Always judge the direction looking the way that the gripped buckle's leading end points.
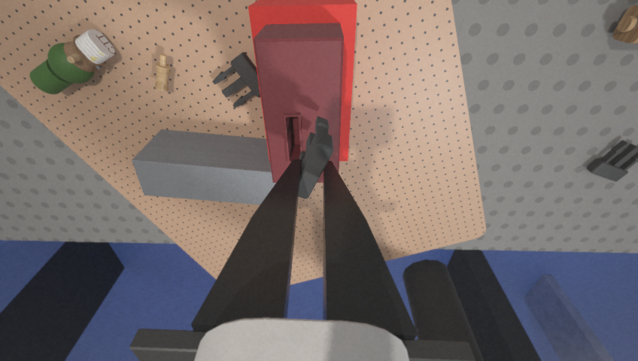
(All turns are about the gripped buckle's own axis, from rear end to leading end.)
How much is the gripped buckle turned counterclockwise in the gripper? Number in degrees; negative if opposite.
-20
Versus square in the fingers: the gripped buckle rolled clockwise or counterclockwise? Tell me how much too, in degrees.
20° clockwise
